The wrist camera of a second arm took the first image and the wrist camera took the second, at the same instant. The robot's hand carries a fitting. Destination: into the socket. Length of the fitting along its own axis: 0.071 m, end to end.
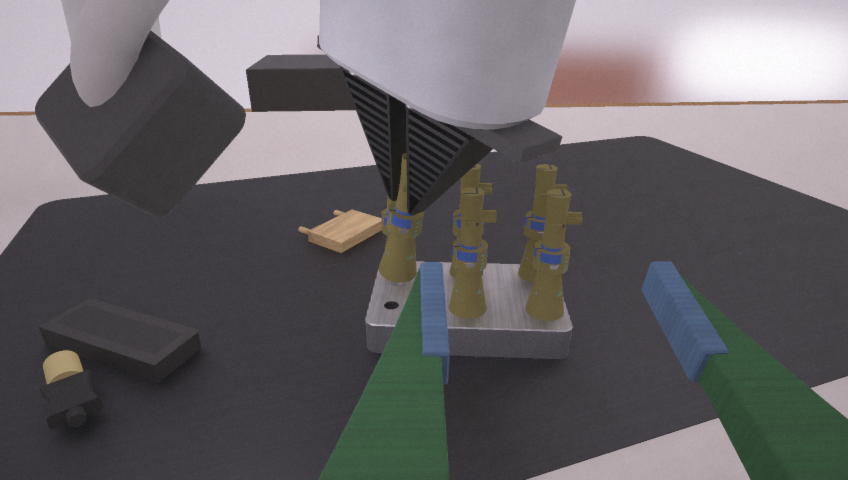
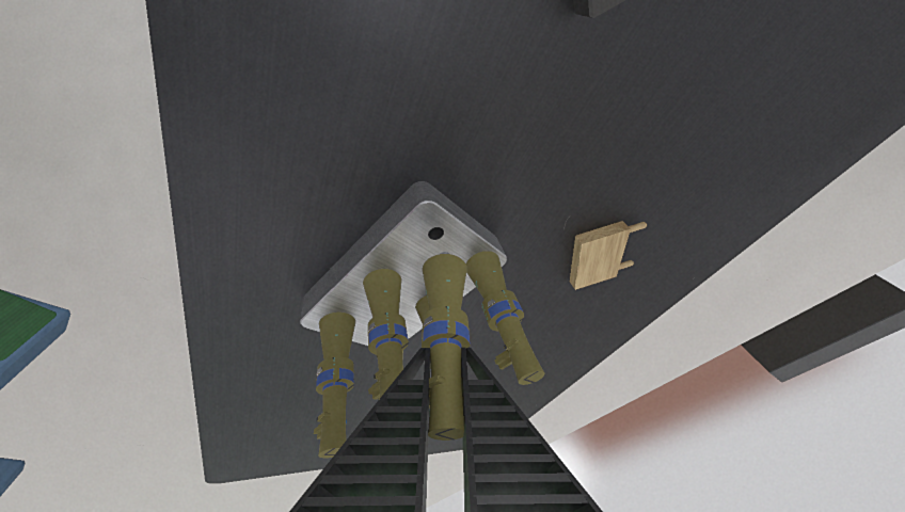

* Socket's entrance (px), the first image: (391, 305)
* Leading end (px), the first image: (396, 282)
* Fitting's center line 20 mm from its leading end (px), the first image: (400, 250)
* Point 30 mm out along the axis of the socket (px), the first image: (389, 253)
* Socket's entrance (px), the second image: (436, 233)
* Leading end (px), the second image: (444, 257)
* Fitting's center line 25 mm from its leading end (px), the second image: (445, 301)
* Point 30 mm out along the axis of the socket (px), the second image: (450, 281)
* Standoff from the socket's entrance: 11.4 mm
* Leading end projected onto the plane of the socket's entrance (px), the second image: (439, 240)
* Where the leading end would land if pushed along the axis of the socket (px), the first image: (396, 300)

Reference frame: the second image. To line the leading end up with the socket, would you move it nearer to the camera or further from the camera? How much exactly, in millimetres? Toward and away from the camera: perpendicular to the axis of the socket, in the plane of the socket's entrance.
4.9 mm nearer

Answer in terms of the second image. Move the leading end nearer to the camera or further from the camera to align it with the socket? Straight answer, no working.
Nearer

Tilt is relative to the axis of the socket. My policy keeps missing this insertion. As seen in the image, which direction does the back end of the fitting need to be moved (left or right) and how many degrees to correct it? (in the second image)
Right, 12 degrees

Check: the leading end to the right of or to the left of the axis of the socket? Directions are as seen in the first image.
Right
